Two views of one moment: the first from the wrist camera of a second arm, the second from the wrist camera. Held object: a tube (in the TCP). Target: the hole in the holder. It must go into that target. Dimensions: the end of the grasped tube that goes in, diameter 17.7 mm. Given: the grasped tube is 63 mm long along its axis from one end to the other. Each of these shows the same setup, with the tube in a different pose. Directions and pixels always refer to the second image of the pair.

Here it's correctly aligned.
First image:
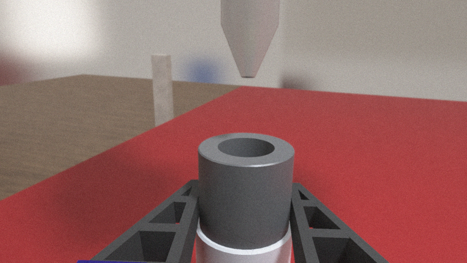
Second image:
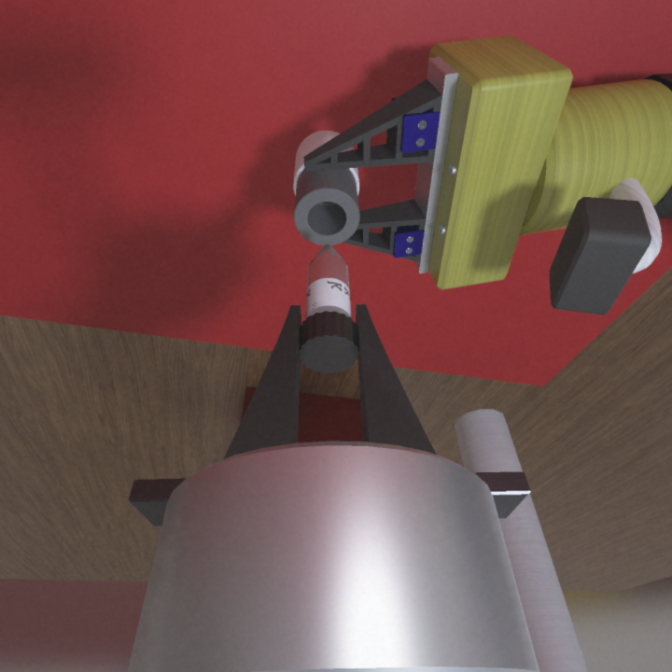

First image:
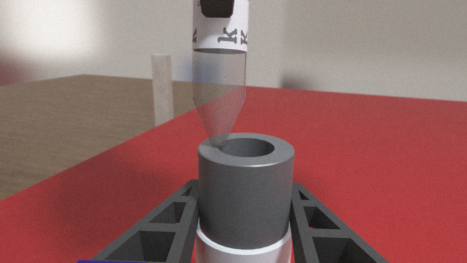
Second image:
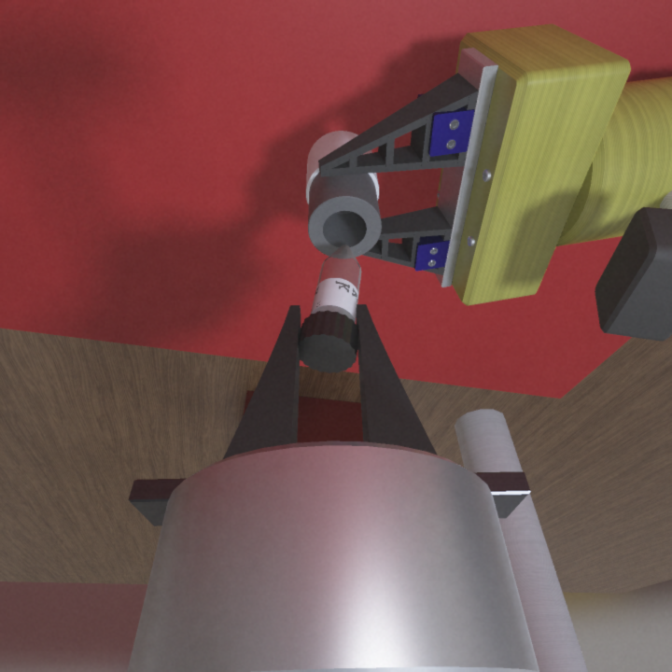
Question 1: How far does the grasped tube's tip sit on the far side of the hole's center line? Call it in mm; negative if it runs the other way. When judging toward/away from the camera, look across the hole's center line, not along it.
10
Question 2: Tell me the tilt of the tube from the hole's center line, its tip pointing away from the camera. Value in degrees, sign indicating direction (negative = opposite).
1
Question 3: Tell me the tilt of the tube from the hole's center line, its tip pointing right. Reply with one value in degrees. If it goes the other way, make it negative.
8
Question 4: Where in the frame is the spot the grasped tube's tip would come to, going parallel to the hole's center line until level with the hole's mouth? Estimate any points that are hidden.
[345, 248]

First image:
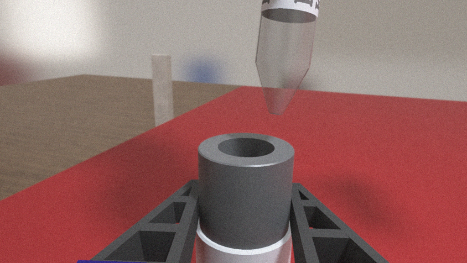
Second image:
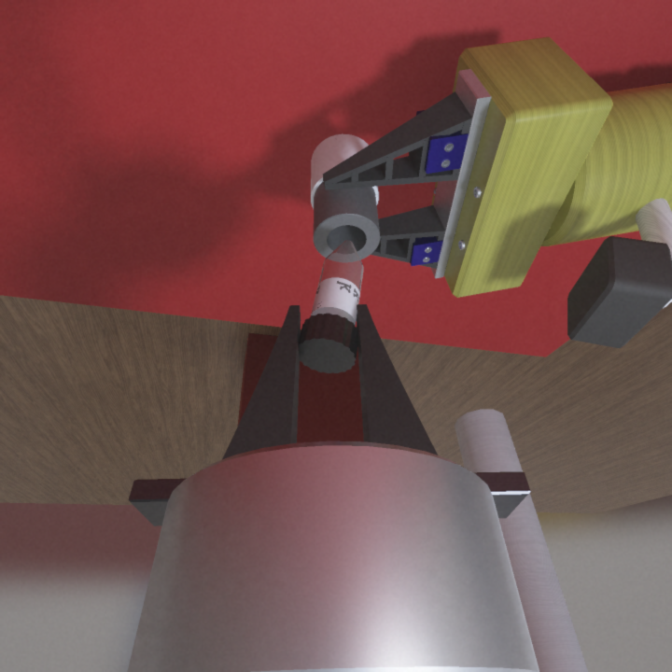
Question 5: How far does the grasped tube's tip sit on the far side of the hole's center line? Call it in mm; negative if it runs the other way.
-9
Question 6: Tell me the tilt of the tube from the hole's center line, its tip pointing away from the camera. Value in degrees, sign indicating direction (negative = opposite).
6
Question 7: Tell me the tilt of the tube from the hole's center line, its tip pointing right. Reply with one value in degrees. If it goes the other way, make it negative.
9
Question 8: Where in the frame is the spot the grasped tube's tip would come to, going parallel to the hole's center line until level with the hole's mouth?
[347, 225]

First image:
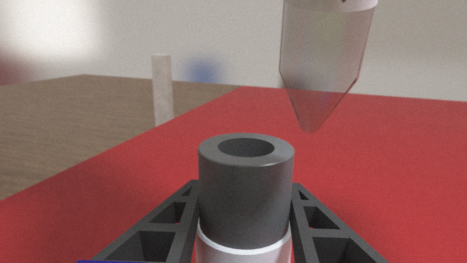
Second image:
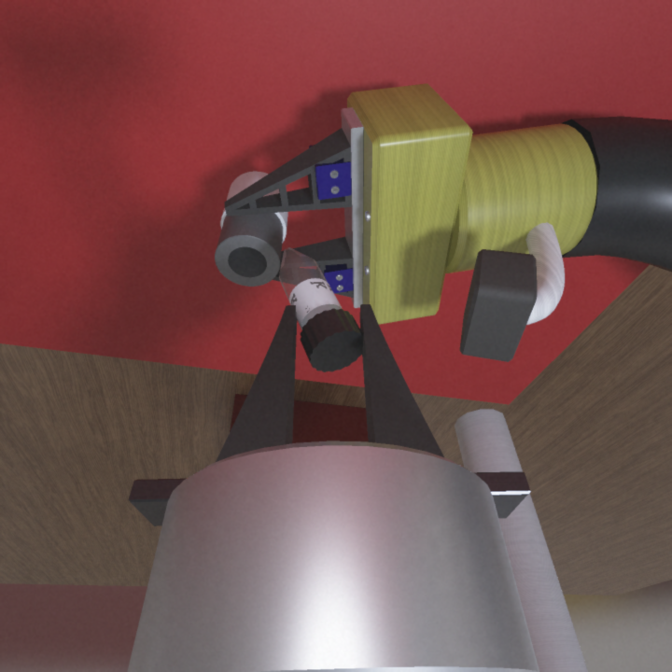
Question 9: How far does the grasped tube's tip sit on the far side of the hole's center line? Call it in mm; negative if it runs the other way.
-22
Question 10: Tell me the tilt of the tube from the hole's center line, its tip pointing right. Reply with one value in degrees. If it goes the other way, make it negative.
-19
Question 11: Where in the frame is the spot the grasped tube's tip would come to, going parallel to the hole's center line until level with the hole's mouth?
[289, 233]

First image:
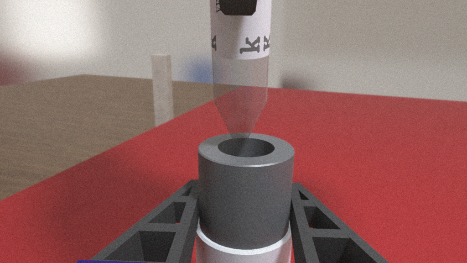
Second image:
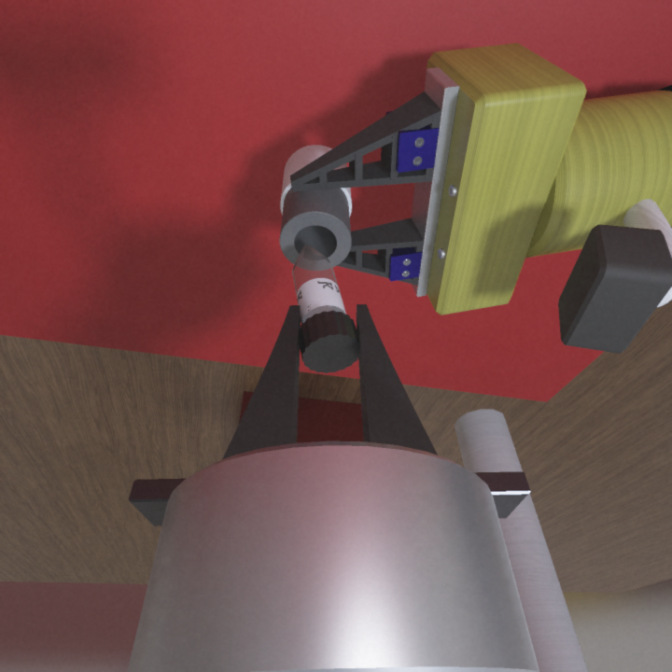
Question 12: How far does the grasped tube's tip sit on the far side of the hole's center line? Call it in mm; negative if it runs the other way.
3
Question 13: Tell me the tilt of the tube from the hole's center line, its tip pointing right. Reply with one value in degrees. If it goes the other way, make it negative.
-9
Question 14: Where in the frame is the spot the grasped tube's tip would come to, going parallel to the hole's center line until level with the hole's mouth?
[307, 247]

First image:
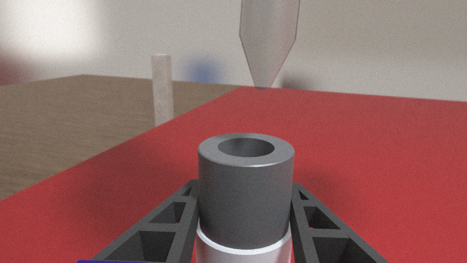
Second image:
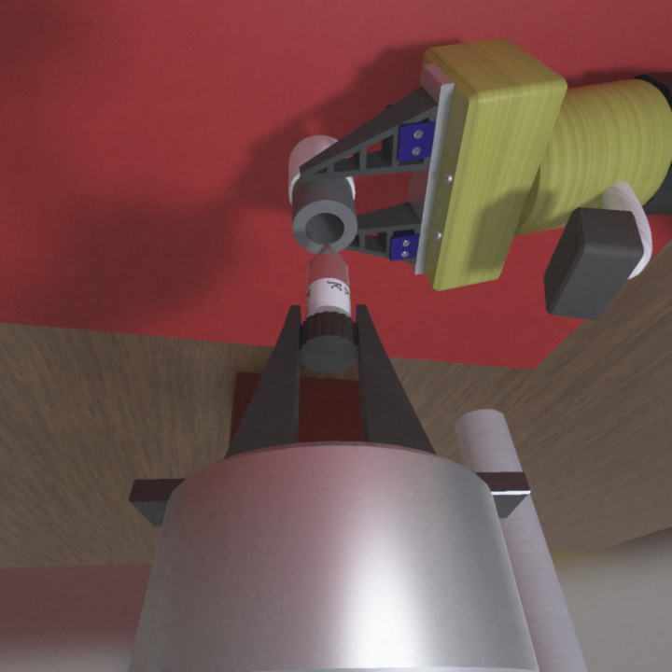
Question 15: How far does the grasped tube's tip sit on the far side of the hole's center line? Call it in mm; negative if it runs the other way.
-5
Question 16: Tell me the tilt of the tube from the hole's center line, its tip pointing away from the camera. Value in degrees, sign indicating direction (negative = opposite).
3
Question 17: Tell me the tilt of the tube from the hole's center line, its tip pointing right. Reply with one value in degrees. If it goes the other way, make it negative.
2
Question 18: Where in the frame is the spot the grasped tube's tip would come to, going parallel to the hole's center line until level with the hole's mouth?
[325, 221]
